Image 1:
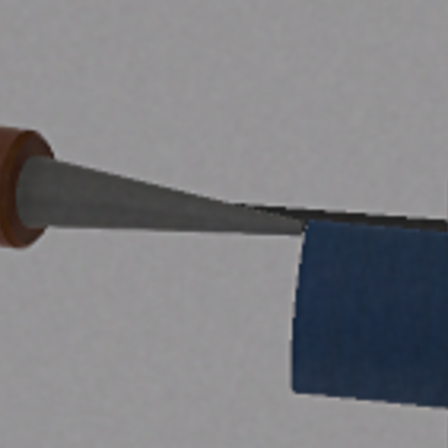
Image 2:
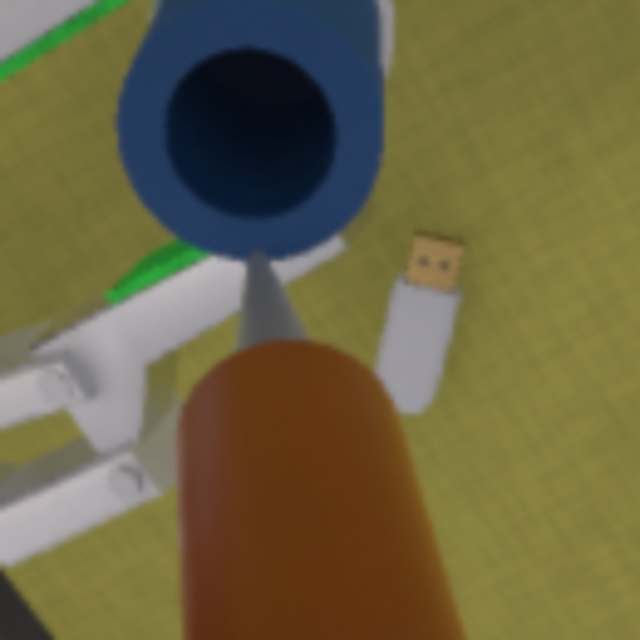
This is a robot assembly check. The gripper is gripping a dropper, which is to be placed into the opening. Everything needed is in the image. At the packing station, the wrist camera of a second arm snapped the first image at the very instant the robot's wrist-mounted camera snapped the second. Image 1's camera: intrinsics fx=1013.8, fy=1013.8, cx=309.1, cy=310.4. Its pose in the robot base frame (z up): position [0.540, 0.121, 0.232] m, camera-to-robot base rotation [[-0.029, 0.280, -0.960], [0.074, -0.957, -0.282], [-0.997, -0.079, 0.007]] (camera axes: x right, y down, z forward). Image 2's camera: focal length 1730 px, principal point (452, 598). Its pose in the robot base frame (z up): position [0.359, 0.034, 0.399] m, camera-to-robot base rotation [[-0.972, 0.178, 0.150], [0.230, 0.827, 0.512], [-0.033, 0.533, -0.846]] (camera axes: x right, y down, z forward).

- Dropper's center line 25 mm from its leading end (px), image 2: (274, 359)
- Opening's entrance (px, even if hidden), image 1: (302, 306)
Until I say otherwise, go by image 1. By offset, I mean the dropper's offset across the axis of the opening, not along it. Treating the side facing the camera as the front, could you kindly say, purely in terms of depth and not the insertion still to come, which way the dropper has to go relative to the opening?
Toward the back
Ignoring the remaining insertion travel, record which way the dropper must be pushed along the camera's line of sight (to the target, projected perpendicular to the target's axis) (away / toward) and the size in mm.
Away, 5.8 mm
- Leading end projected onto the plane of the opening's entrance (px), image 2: (258, 260)
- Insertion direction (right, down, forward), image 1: [0.99, 0.10, -0.08]
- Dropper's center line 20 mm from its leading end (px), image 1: (170, 210)
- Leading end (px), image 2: (258, 262)
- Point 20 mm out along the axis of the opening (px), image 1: (170, 293)
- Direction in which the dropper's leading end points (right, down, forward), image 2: [-0.15, -0.51, 0.85]
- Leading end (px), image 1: (303, 228)
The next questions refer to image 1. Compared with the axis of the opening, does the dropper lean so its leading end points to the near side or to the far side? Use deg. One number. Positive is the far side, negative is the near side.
-6.0
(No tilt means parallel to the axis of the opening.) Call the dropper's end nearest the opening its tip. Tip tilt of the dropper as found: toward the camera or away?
As found, the tip is tilted 6.0° toward the camera.
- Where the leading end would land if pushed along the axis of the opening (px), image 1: (306, 229)
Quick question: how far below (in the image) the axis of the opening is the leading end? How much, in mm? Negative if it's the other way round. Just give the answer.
-11.3
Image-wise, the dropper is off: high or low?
High
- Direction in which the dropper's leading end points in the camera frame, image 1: [0.97, 0.15, -0.18]
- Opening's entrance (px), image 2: (250, 135)
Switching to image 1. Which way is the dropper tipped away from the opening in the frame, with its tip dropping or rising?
dropping
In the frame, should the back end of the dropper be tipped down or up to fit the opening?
down
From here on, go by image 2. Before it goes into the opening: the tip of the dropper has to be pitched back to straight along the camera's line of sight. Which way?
Toward the lens
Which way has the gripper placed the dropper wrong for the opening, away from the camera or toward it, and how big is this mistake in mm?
Away from the camera, 12.3 mm.
